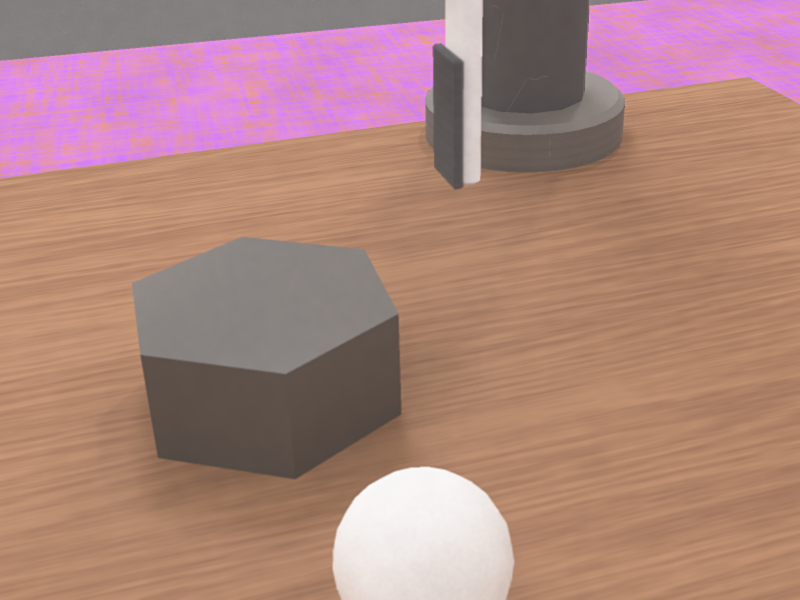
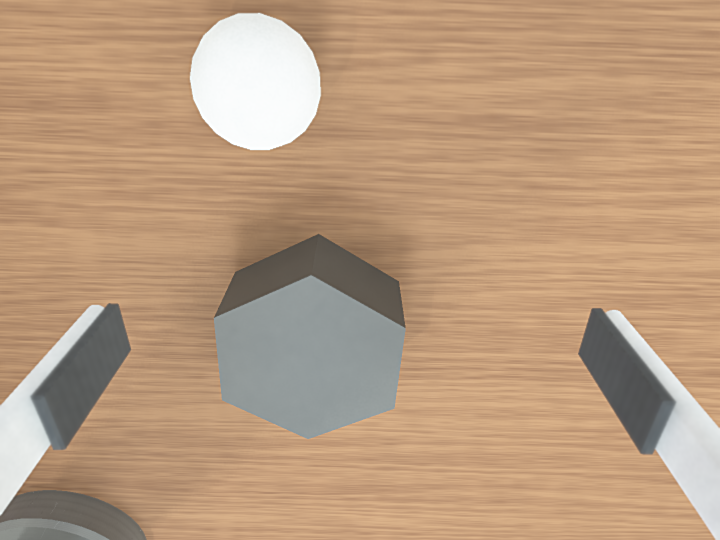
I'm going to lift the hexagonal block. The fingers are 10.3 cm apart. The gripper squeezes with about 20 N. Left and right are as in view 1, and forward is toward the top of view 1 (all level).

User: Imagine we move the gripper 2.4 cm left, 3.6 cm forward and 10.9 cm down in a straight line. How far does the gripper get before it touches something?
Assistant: About 7.3 cm
